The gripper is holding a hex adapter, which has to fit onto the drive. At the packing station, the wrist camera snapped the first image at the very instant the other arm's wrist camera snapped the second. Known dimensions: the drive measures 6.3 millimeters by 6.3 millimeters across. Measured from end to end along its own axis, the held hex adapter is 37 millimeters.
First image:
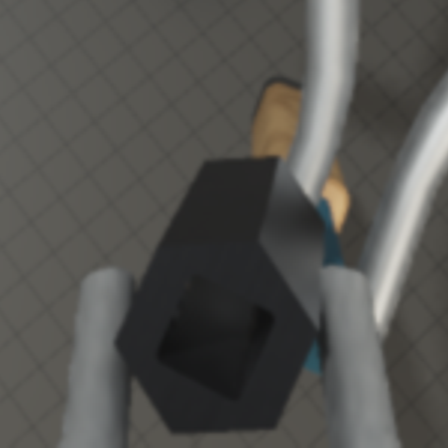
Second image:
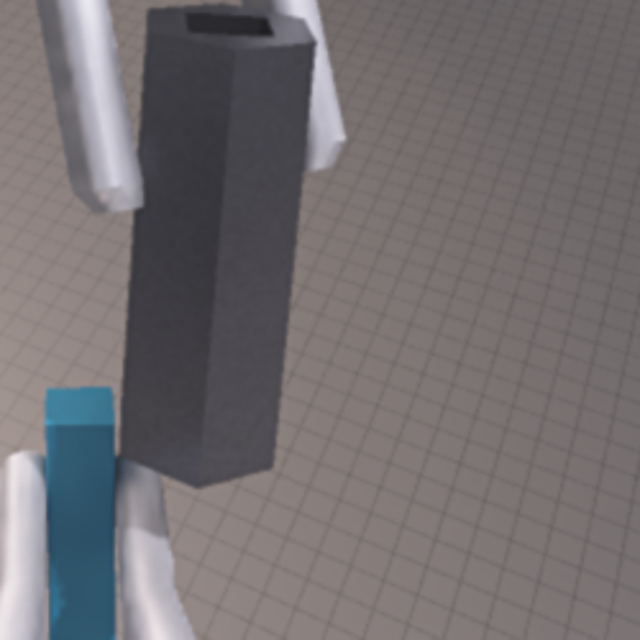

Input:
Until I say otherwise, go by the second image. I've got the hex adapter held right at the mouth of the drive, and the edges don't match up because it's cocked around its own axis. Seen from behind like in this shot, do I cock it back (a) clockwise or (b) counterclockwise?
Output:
b
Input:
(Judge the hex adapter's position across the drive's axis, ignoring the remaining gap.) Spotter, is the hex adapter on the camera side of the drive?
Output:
Yes
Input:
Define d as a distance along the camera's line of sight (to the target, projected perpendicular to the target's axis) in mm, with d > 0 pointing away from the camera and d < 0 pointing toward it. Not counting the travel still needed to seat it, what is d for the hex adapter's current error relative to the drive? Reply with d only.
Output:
-6.8
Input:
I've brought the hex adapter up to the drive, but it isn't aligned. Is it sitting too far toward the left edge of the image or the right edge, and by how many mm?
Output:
The right edge, 10.2 mm
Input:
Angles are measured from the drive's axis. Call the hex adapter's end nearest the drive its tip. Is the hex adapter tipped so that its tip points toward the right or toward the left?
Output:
Its tip points toward the left.
